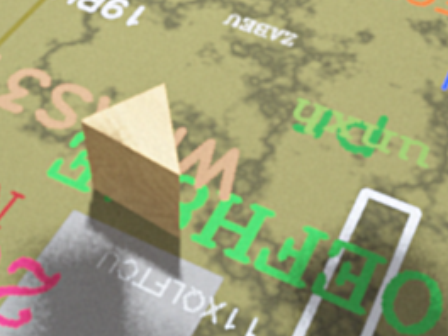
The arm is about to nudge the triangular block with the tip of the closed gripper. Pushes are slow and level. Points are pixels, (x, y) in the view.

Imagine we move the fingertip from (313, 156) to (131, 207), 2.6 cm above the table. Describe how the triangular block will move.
It slides, and turns clockwise by about 50° (seen from above).

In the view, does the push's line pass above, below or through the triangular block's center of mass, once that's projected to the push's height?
Below it

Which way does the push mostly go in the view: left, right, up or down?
left
